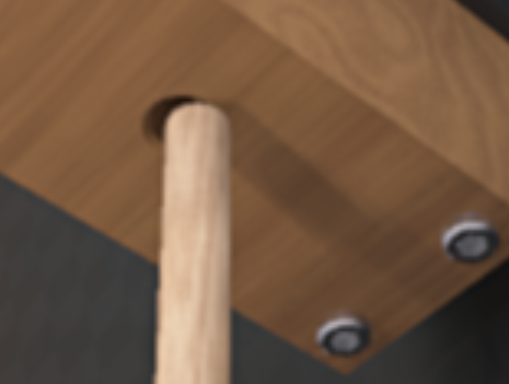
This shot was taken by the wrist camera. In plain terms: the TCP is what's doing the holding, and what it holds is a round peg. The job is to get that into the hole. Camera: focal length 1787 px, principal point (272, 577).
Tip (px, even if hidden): (198, 126)
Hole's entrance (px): (182, 126)
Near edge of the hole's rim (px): (182, 100)
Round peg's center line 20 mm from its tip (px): (195, 273)
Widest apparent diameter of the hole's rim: 68 px
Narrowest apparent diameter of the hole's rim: 52 px
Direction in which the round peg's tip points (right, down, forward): [-0.01, -0.80, 0.60]
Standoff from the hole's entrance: 3.2 mm
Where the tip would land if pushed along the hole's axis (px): (198, 104)
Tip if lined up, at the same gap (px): (182, 149)
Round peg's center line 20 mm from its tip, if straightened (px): (198, 280)
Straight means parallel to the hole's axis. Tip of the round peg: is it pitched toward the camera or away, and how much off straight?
Away, 2°
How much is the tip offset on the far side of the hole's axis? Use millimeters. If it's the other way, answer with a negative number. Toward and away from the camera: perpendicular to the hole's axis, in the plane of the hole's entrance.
-2.8
